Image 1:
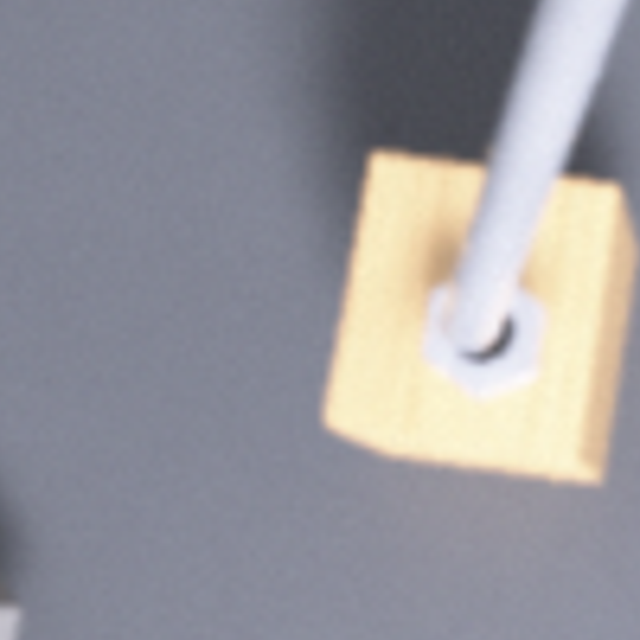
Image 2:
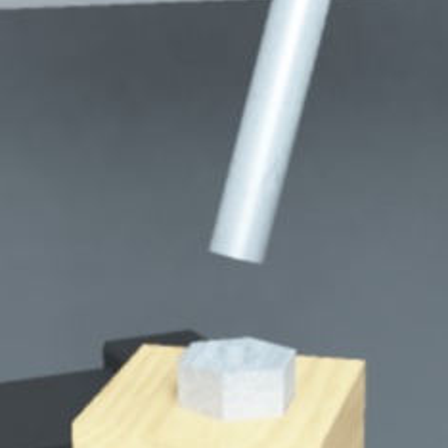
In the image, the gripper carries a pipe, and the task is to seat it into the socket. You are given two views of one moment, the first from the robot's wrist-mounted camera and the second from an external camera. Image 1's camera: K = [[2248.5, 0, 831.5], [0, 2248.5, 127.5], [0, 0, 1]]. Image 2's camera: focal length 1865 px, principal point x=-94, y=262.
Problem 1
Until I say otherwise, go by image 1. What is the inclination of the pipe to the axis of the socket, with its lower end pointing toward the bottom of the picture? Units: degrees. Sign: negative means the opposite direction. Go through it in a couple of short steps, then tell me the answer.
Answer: Lower end at x=468, y=323
50 mm back along its center line: x=529, y=149
If it were straight, that would be at x=404, y=256
The difference has a component of 112.4 px toward the top of the picture
At about 10.15 px/mm, that's 112.4 / 10.15 = 11.1 mm
Its rear end leans asin(11.1 / 50) = 13° that way, so its lower end points toward the bottom of the picture
Final answer: 13
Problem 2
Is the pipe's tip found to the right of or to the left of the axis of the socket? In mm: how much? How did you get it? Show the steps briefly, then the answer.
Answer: Lower end at x=468, y=323, socket at x=482, y=331
Gap along the axis ≈ 13.6 mm
Pushed straight in, it lands at x=482, y=337
Its miss has a component of 0.3 px to the left
Scale that way ≈ 8.14 px/mm
Offset = 0.3 / 8.14 = 0.0 mm
Final answer: 0.0 mm
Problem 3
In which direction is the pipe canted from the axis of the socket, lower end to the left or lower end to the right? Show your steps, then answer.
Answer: Lower end at x=468, y=323
50 mm back along its center line: x=529, y=149
If it were straight, that would be at x=404, y=256
The difference has a component of 117.6 px to the right
At about 10.36 px/mm, that's 117.6 / 10.36 = 11.4 mm
Its rear end leans asin(11.4 / 50) = 13° that way, so its lower end points to the left
Final answer: Left
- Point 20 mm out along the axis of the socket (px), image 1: x=462, y=309
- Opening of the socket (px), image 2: x=236, y=355
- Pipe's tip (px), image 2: x=235, y=256
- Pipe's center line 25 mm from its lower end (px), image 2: x=284, y=66
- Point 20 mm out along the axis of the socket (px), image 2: x=236, y=206
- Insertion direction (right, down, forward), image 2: [0.05, 0.97, 0.25]
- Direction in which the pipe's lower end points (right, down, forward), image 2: [-0.23, 0.97, 0.09]
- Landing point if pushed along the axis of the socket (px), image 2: x=236, y=357
